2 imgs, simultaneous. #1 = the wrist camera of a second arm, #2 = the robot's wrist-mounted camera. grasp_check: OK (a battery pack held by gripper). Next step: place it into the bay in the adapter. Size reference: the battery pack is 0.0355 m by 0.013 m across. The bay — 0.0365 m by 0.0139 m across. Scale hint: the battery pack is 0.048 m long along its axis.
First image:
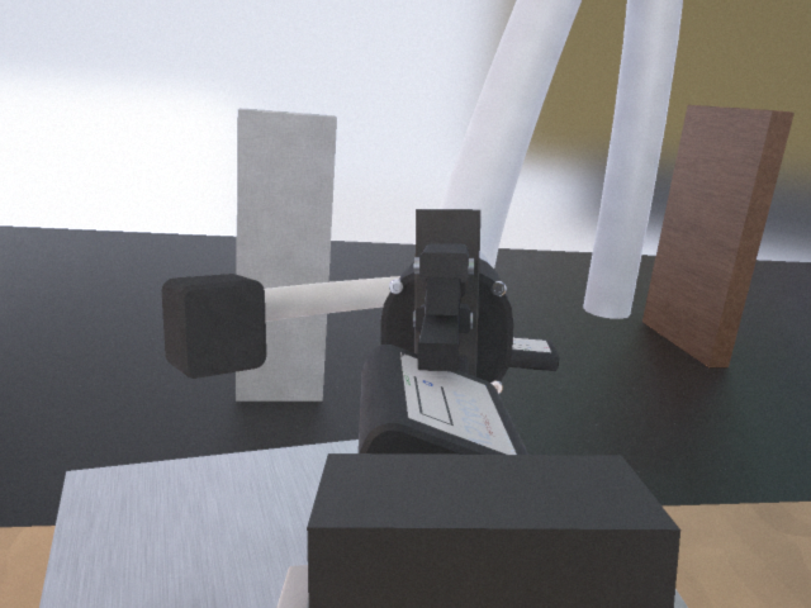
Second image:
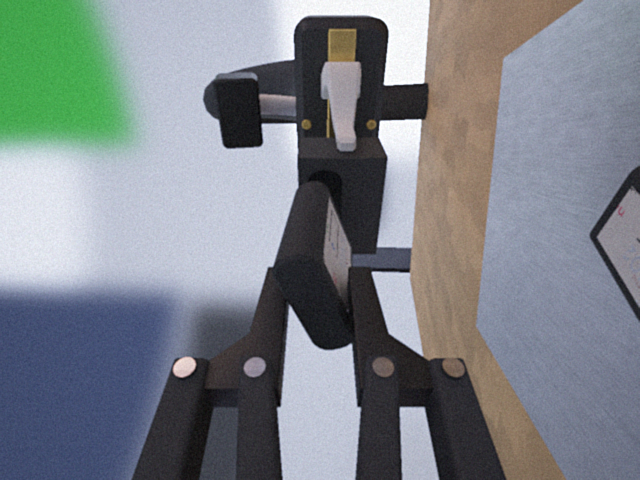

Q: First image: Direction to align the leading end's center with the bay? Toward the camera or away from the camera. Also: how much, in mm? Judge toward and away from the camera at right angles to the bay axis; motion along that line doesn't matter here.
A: Away, 0.6 mm

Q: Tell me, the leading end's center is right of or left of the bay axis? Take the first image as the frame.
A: Left

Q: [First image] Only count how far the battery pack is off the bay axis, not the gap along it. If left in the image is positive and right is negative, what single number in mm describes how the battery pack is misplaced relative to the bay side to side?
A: +2.2 mm

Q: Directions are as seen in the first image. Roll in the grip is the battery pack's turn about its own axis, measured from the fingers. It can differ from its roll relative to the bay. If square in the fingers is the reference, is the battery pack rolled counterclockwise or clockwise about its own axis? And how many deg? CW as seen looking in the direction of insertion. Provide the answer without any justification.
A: Counterclockwise, 22 degrees

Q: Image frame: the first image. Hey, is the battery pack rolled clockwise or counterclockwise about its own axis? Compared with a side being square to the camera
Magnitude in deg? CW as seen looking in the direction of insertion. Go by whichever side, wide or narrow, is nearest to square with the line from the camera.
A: Counterclockwise, 36 degrees

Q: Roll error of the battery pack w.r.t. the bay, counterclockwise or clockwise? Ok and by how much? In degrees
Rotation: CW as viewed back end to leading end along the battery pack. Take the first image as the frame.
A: Counterclockwise, 22 degrees

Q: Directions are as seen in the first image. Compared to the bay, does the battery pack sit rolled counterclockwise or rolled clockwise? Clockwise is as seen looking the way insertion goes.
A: Counterclockwise

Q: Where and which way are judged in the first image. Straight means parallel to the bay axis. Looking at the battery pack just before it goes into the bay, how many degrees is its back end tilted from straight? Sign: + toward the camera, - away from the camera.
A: +4°

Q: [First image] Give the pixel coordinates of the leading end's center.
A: (453, 481)

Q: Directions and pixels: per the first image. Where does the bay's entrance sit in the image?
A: (472, 516)

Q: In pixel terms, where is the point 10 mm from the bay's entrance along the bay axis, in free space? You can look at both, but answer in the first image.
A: (467, 488)

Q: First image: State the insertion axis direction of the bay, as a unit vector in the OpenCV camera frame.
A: [0.00, 0.18, -0.98]

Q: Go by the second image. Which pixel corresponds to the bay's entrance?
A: (324, 210)

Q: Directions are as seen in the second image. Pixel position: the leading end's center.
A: (324, 222)

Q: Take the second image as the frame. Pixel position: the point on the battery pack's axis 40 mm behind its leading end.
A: (317, 289)

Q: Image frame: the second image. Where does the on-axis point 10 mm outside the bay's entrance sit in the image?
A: (324, 223)

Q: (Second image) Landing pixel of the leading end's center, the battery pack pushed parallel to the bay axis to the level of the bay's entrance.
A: (324, 206)

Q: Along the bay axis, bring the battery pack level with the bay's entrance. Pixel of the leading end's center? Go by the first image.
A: (458, 515)

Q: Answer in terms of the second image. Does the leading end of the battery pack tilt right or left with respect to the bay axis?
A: Right
